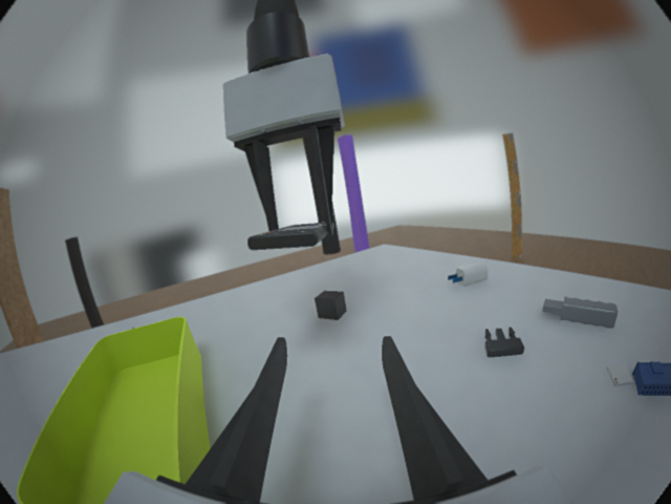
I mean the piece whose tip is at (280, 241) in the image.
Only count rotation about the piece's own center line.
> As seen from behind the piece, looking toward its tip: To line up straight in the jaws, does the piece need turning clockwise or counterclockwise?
Clockwise

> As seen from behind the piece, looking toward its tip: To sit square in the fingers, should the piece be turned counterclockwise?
No

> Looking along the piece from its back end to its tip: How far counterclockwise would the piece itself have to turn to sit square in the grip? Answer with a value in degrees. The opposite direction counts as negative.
-5

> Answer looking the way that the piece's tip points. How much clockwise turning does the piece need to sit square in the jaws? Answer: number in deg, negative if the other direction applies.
5
